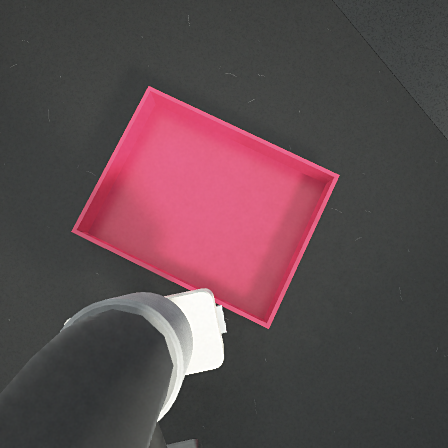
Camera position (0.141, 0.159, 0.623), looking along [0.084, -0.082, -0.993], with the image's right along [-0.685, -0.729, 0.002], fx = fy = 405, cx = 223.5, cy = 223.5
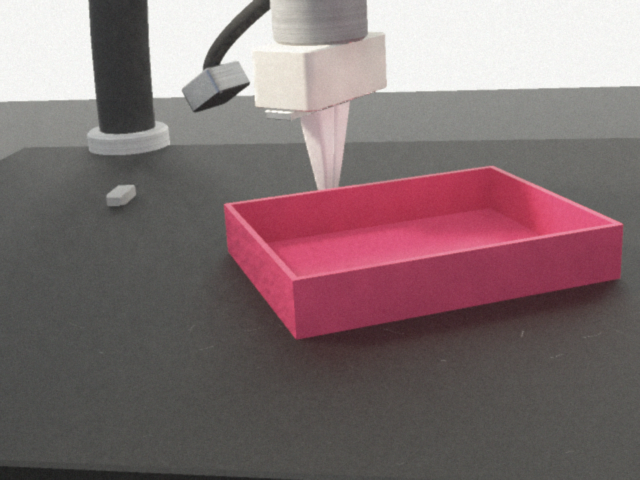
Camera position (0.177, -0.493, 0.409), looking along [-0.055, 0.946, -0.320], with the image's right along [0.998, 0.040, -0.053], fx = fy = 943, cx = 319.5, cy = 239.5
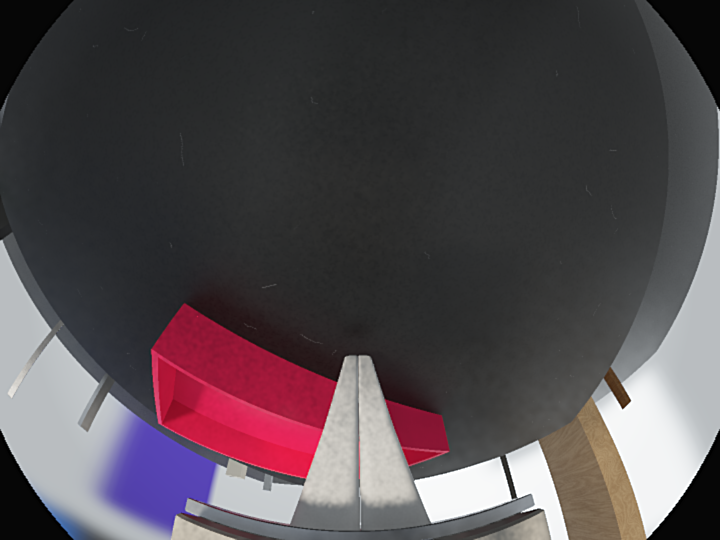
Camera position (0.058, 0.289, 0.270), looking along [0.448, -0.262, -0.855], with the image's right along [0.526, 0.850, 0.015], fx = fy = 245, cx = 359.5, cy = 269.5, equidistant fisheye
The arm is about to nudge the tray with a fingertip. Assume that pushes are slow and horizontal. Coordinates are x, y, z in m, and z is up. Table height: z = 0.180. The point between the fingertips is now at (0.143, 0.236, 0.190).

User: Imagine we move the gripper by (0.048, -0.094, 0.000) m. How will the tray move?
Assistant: It slides along with almost no turn.
